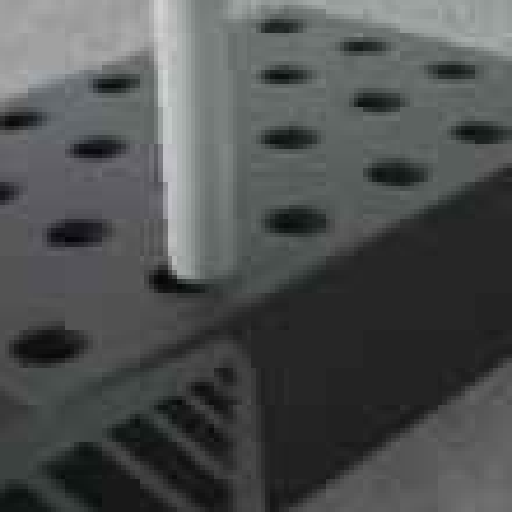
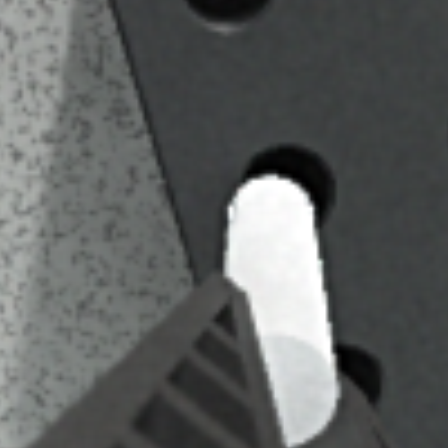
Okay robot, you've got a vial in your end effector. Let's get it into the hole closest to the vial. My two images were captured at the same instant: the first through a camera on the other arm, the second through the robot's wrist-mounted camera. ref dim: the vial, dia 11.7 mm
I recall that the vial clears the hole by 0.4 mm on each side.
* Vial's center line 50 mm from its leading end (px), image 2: (274, 330)
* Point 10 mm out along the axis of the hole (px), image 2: (293, 211)
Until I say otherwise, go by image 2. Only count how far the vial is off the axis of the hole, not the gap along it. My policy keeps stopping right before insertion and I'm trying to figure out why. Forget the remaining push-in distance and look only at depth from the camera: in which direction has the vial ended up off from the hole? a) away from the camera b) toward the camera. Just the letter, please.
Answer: a
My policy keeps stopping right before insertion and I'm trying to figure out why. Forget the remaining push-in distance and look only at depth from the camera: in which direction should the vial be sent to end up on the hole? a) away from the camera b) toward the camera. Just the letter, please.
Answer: b
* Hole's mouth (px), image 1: (183, 276)
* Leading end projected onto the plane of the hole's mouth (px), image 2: (268, 213)
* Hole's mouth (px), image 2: (286, 193)
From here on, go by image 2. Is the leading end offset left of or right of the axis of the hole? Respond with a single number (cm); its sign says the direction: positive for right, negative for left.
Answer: -0.3
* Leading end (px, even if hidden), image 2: (270, 217)
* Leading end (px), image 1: (202, 266)
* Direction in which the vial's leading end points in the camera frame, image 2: [-0.01, -0.30, 0.95]
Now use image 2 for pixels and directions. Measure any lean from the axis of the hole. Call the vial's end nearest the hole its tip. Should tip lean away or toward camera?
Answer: toward
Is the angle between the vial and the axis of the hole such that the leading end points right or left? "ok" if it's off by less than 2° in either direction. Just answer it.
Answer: Right
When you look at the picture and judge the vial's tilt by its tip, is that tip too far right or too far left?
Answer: The tip is too far right.
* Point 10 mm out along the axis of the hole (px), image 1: (179, 226)
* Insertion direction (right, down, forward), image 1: [0.02, 0.83, 0.56]
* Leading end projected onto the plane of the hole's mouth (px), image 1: (203, 277)
